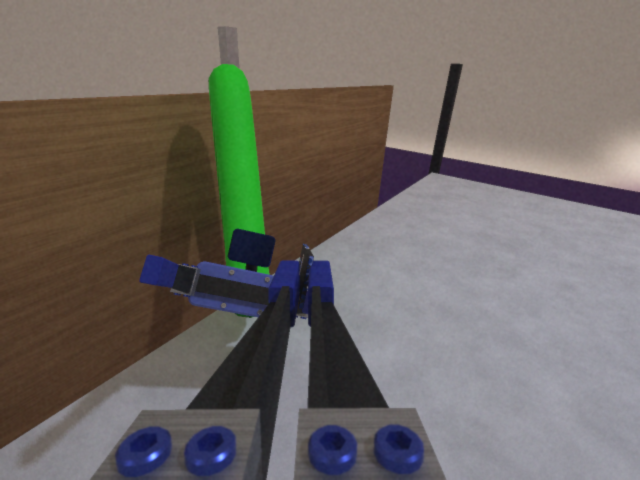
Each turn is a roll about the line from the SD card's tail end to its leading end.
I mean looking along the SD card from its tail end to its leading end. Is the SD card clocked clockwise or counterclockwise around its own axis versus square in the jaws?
Clockwise

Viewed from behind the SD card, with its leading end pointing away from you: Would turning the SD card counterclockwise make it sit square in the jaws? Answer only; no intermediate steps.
Yes

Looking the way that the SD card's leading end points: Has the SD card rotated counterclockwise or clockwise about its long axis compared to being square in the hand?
Clockwise

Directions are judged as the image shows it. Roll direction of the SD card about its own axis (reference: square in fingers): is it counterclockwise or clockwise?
Clockwise
